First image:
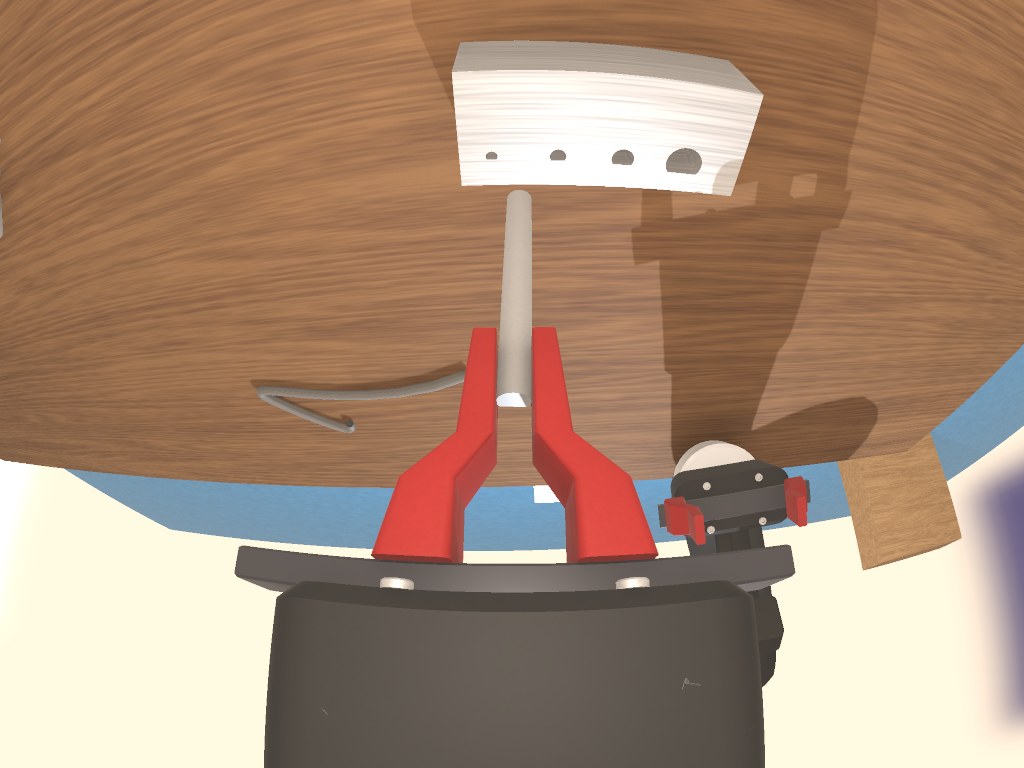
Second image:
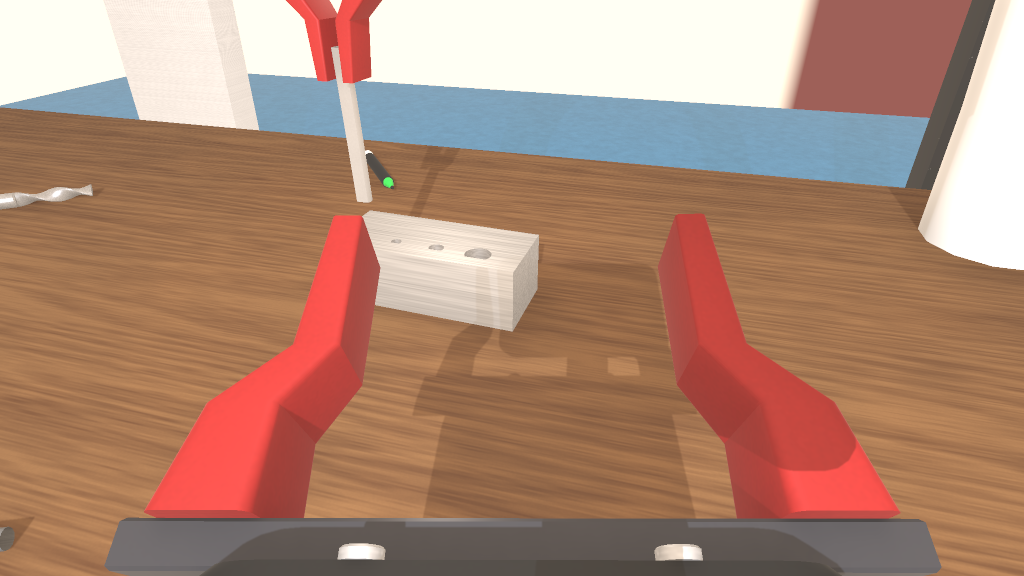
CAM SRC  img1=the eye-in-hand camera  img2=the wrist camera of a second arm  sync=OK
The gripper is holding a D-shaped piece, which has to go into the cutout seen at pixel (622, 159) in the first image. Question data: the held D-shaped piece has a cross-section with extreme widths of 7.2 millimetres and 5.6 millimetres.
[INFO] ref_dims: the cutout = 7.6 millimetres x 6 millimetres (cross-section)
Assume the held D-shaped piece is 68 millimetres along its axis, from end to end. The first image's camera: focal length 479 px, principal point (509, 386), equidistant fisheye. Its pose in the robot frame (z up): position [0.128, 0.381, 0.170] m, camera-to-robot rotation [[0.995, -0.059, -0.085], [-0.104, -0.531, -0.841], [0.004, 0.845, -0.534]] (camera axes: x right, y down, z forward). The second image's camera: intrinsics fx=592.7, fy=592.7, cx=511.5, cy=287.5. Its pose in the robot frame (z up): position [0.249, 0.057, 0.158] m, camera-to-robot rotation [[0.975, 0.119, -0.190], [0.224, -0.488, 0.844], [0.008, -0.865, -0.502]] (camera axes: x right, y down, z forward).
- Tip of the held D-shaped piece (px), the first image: (519, 199)
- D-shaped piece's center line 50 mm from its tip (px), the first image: (515, 332)
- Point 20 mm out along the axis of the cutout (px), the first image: (634, 193)
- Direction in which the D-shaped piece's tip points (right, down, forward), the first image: [0.03, -0.85, 0.53]
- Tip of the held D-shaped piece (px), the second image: (364, 200)
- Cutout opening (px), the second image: (436, 247)
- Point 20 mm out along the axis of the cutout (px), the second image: (433, 208)
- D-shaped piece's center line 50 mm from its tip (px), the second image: (347, 91)
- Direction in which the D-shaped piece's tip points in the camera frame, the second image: [0.03, 0.87, 0.50]
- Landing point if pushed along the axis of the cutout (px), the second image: (369, 240)
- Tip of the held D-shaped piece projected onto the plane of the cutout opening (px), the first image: (518, 163)
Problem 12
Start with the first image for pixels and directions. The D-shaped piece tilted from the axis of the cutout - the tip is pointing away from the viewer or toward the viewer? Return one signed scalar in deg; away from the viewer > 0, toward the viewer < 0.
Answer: 0
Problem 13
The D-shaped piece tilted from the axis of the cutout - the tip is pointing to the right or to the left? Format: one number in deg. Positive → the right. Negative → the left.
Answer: 2
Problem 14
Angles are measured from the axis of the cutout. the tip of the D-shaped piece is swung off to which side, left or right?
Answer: right
